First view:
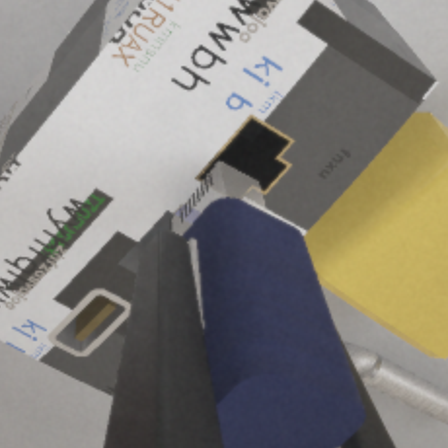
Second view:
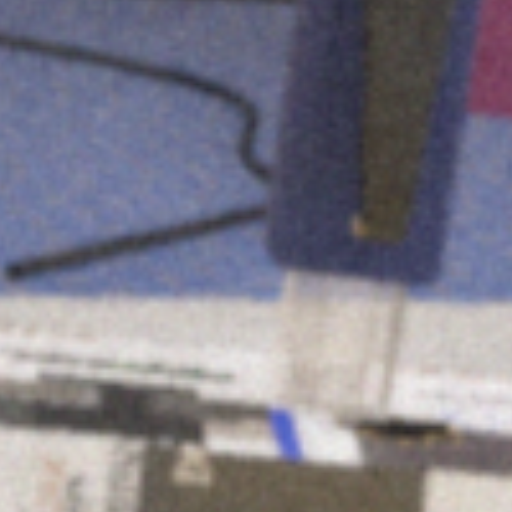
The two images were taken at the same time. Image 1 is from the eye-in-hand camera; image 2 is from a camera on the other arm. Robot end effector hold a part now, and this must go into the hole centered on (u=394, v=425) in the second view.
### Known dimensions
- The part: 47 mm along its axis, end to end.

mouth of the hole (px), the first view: (244, 160)
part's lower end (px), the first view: (214, 199)
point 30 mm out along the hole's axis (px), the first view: (275, 293)
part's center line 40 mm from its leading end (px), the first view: (251, 397)
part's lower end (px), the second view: (327, 407)
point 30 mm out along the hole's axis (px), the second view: (430, 140)
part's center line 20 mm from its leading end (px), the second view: (355, 218)
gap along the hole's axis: 1.2 mm
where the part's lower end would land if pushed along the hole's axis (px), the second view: (326, 418)
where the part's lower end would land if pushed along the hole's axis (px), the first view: (214, 195)

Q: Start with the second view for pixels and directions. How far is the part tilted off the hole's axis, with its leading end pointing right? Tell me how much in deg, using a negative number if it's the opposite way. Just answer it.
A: -1

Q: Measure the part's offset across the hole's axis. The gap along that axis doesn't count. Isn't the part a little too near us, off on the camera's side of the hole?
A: Yes

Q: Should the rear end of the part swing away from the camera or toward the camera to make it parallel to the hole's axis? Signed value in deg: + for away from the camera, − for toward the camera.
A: 0

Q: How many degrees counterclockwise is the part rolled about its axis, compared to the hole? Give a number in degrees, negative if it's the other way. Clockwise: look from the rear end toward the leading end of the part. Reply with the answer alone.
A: 2
